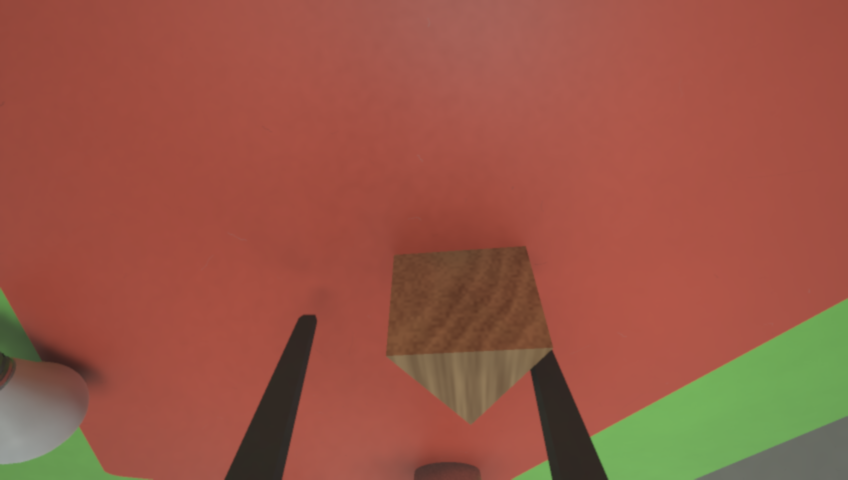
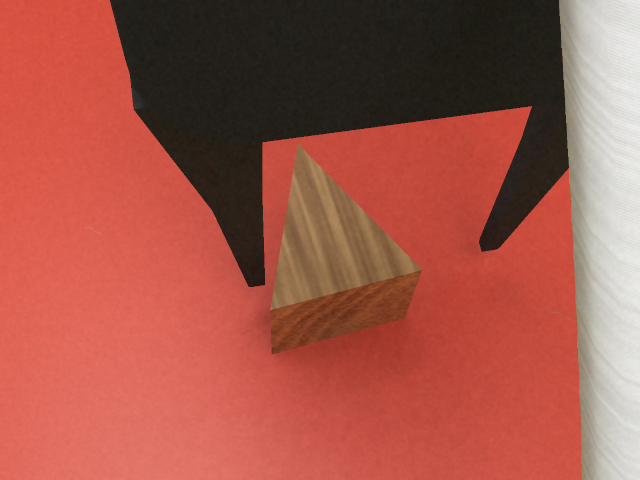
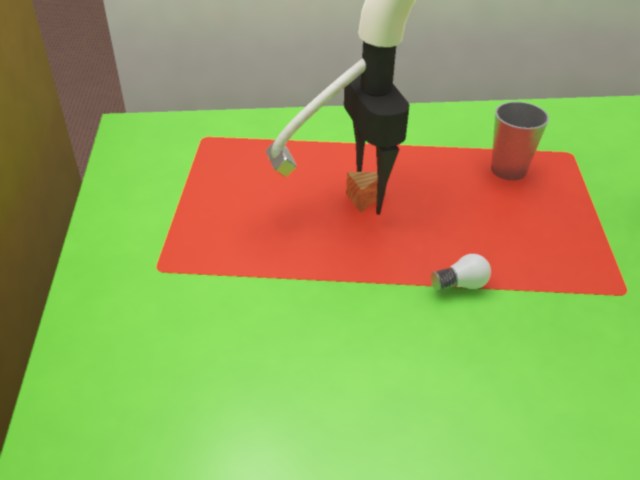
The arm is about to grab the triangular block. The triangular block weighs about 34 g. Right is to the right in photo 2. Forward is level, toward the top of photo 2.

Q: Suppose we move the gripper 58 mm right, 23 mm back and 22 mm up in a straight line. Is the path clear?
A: No
